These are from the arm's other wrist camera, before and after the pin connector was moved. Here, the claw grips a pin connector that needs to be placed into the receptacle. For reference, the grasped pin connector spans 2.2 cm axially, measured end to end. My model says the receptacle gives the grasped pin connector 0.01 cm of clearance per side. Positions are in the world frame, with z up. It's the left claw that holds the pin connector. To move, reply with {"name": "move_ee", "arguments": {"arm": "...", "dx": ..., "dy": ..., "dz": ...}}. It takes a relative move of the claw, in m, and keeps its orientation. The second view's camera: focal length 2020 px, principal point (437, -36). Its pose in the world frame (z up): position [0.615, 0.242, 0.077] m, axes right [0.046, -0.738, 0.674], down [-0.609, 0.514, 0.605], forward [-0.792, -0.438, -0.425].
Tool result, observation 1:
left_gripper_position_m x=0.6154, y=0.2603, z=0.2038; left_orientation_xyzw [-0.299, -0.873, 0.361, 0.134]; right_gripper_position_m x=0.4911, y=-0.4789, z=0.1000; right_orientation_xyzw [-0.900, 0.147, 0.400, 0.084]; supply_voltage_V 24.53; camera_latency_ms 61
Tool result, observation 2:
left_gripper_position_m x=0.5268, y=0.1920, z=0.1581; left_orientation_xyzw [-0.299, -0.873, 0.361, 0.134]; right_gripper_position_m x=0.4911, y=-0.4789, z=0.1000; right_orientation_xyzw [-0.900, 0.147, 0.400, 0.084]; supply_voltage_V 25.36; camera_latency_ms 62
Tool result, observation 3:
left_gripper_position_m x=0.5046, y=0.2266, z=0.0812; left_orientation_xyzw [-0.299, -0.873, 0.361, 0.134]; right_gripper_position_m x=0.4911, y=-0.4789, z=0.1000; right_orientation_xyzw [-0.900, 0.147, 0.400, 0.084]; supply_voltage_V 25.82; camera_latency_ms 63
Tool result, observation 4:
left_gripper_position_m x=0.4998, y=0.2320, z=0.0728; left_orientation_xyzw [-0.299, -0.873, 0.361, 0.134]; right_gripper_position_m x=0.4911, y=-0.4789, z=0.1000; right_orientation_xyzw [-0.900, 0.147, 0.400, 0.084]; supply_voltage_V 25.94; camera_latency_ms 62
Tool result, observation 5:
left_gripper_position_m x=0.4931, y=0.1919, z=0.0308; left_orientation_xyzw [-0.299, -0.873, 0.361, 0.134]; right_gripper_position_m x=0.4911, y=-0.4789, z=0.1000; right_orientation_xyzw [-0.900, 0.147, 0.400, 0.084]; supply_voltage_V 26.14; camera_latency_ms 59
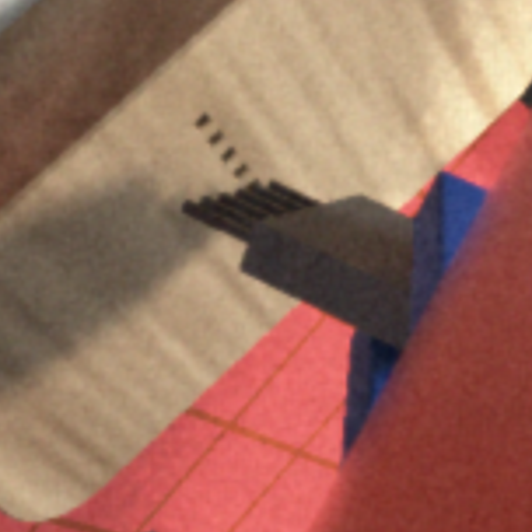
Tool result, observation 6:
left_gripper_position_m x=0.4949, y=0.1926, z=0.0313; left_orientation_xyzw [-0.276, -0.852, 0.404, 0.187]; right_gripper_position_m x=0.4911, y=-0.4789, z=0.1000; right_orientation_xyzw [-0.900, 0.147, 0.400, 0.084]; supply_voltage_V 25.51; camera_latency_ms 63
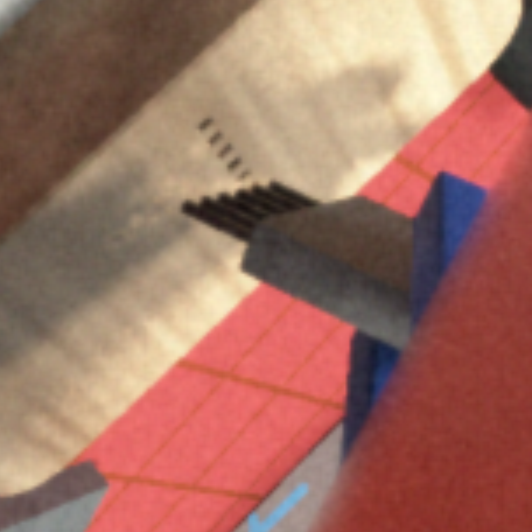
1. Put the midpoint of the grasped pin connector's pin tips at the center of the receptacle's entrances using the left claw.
{"name": "move_ee", "arguments": {"arm": "left", "dx": -0.0016, "dy": -0.0025, "dz": -0.0031}}
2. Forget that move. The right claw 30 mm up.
{"name": "move_ee", "arguments": {"arm": "right", "dx": 0.0000, "dy": 0.0000, "dz": 0.0300}}
